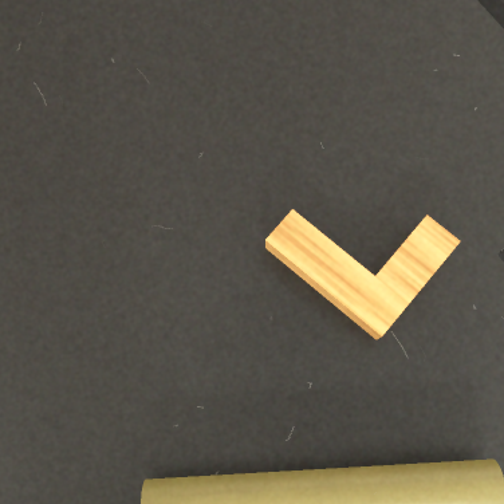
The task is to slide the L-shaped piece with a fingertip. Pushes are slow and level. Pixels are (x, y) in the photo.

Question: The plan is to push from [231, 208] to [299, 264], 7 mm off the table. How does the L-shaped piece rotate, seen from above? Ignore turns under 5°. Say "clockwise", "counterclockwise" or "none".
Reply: counterclockwise
